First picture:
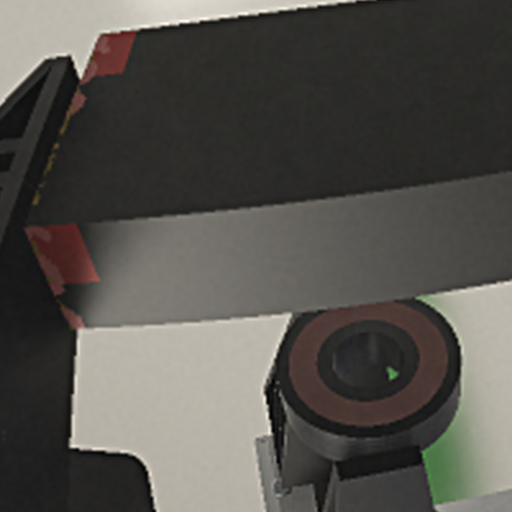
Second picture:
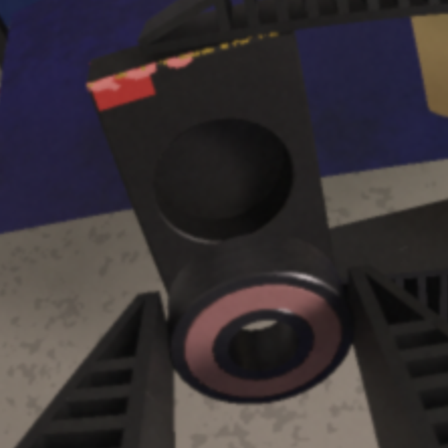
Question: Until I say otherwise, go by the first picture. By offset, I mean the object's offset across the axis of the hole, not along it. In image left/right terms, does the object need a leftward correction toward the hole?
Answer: Yes
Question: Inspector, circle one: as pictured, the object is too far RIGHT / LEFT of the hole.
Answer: Right
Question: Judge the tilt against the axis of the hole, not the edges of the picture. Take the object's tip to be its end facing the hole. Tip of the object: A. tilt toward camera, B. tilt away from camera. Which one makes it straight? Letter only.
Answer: B
